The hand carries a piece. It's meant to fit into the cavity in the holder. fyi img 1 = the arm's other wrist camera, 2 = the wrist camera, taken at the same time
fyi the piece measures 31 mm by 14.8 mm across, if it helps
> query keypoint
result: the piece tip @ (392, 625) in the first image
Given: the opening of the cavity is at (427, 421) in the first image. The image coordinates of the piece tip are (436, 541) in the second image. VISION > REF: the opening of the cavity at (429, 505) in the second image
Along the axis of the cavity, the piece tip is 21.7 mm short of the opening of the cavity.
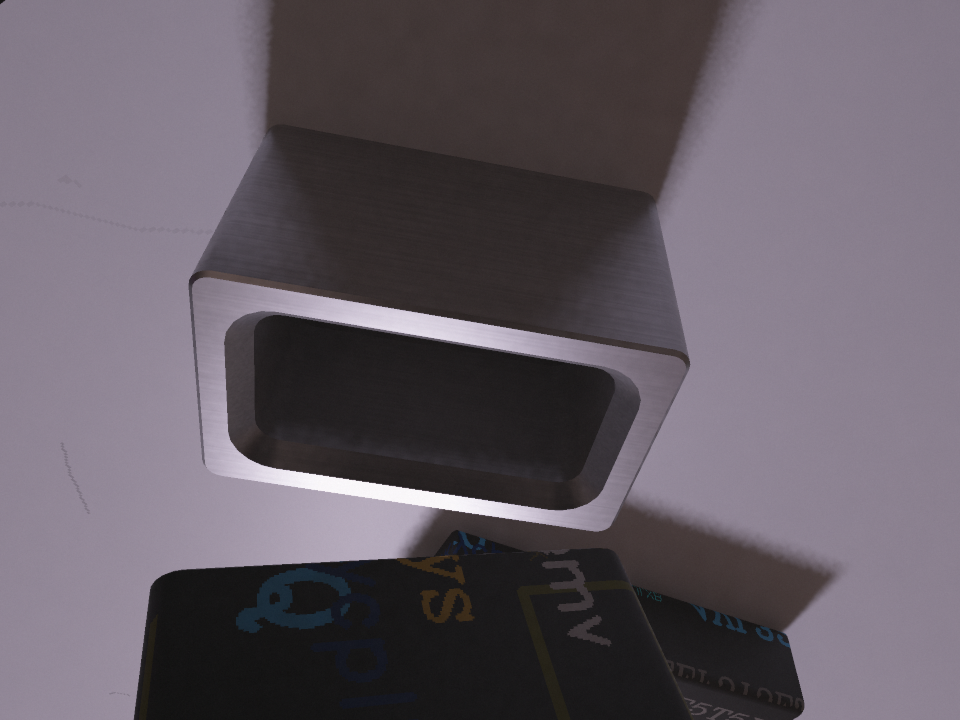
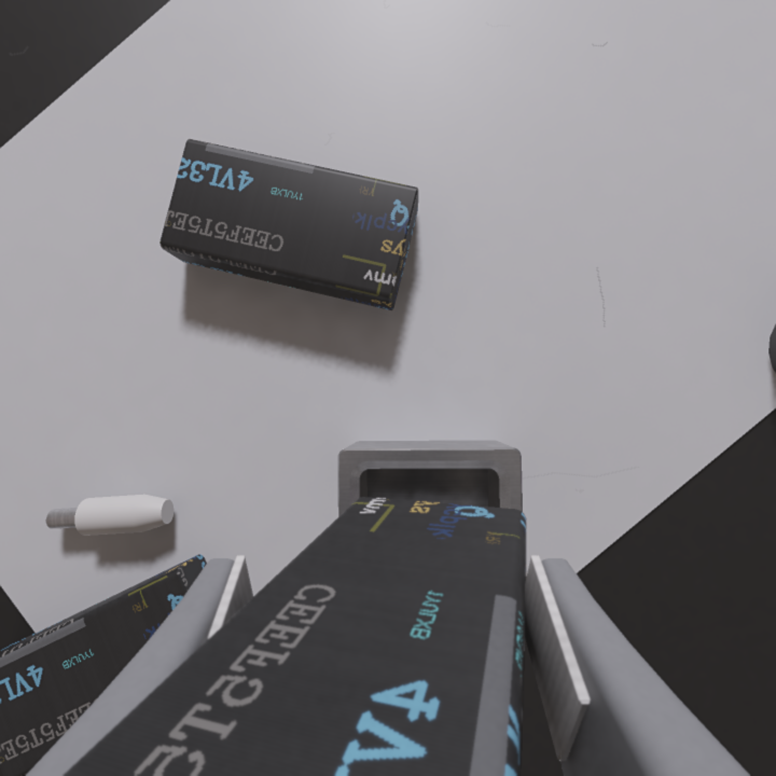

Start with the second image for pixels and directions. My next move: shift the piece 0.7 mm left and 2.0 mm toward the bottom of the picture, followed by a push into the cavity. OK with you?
No. That move goes the wrong way. Tilt the piece's tail end 14.0° right and 8.7° toward the top of the picture, pivoting on its tip. Shift the piece 0.7 mm left and 2.0 mm toward the top of the picture. Then guide it straight in.
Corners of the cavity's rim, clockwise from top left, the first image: (247, 325), (624, 387), (576, 501), (249, 451)
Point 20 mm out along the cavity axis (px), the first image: (400, 620)
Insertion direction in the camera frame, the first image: [0.05, -0.67, 0.74]
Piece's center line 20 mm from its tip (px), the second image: (408, 602)
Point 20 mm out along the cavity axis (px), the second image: (432, 527)
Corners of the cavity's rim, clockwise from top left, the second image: (358, 469), (500, 469), (502, 541), (358, 540)
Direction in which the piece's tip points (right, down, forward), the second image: [0.30, -0.11, 0.95]
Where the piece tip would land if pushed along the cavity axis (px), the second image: (432, 514)
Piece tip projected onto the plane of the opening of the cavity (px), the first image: (423, 405)
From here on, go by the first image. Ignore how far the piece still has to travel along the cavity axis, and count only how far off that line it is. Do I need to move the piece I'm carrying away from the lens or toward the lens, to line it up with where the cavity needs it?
I need to move it away from the lens.
